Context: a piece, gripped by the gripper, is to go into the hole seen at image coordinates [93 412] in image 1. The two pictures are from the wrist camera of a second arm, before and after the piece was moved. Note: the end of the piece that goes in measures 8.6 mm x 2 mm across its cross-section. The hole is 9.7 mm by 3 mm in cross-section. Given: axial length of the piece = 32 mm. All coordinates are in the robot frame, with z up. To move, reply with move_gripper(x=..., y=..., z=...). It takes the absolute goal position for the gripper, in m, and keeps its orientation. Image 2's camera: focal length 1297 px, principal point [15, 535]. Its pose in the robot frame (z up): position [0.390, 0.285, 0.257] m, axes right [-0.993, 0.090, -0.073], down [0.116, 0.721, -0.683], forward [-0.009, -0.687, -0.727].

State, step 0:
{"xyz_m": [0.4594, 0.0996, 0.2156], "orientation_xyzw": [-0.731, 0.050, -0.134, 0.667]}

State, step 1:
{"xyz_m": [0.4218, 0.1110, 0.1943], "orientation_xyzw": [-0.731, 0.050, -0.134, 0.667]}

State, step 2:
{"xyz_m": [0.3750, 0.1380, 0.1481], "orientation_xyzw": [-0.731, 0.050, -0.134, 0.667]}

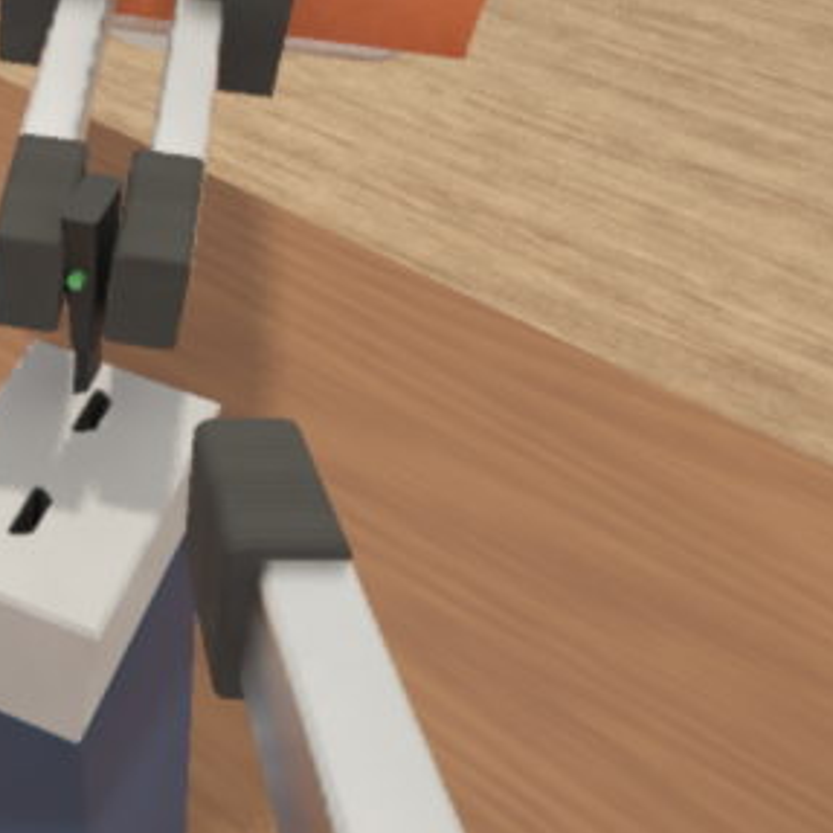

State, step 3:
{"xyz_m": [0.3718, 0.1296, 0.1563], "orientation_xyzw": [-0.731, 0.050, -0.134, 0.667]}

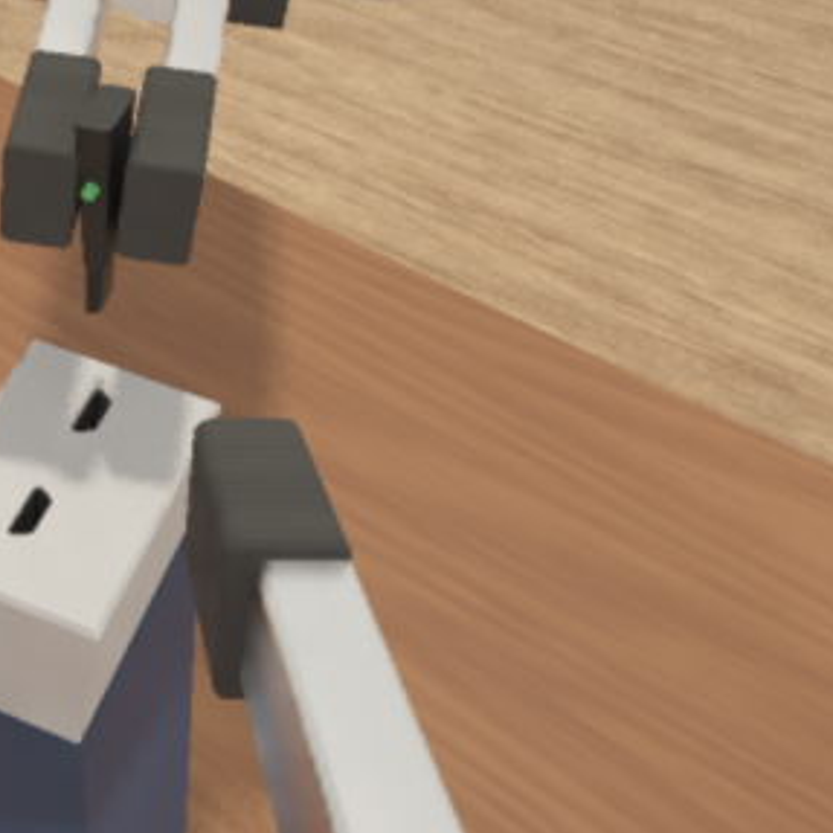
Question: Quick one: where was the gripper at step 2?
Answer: [0.3750, 0.1380, 0.1481]

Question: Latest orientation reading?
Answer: [-0.731, 0.050, -0.134, 0.667]

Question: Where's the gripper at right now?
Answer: [0.3718, 0.1296, 0.1563]

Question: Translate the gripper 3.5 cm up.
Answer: move_gripper(x=0.3718, y=0.1296, z=0.1913)
